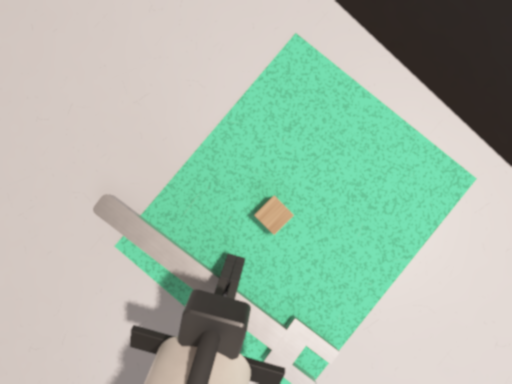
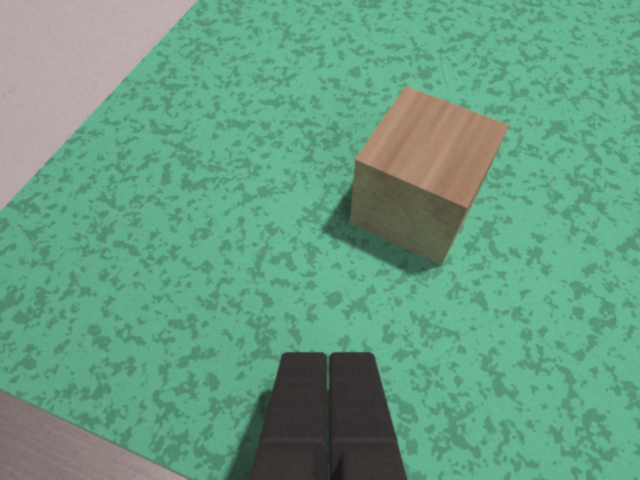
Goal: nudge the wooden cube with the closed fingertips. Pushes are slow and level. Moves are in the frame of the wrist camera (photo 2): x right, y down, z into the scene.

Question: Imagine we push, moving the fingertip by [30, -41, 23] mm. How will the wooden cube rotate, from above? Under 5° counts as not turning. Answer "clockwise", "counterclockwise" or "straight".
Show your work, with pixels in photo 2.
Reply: The push goes from [328, 405] to [442, 213].
In photo 2, it goes mostly up.
The center of mass is at [423, 177].
The push's line passes right of the center of mass.
Pushing up, right of the center of mass, turns it counterclockwise.
Answer: counterclockwise

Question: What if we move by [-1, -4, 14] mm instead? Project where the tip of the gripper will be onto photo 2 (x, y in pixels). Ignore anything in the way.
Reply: [324, 367]

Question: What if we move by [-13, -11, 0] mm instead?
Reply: [265, 350]

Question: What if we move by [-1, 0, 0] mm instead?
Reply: [323, 405]
